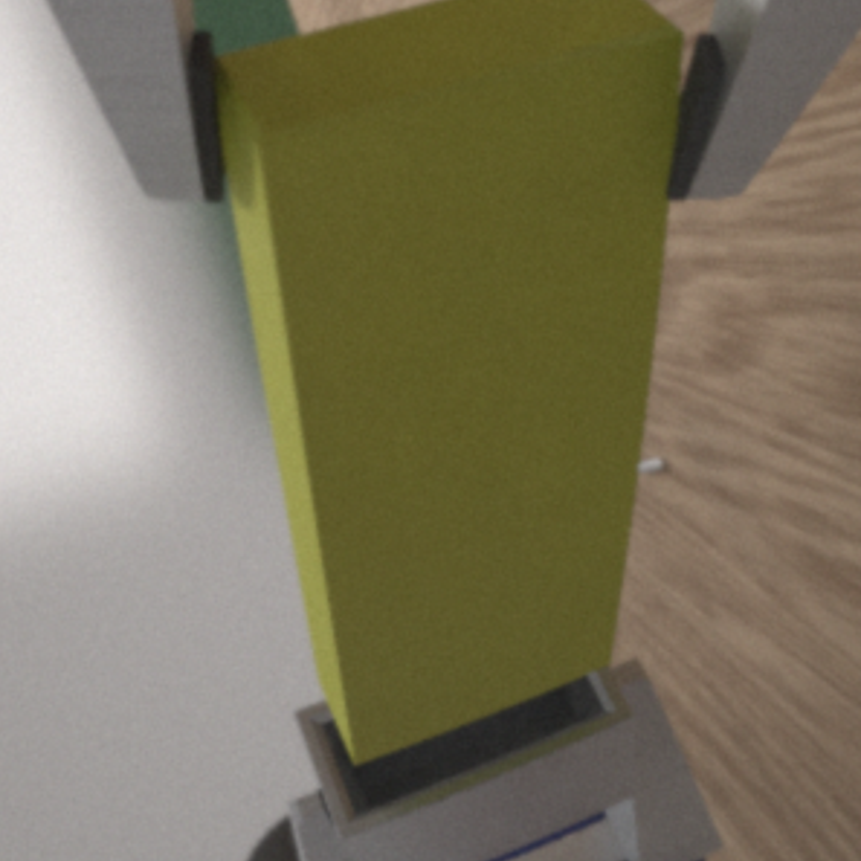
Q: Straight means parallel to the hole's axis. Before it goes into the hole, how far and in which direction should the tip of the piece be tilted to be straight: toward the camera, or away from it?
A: 6° away from the camera
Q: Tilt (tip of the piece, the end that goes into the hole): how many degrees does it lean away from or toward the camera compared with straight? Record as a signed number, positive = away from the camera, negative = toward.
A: -6°
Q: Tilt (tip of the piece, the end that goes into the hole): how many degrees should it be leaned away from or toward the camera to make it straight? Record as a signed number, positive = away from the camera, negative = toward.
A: 6°
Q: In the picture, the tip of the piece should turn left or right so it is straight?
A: right
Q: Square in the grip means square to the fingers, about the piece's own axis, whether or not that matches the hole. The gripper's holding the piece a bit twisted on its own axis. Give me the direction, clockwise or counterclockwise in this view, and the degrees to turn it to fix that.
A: Clockwise, 20°
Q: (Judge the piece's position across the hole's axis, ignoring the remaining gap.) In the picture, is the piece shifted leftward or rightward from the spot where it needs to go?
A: It's shifted rightward.
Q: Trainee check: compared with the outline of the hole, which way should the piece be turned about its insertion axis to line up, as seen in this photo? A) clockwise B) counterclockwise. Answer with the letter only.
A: A
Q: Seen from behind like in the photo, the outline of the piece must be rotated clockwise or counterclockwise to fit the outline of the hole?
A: clockwise
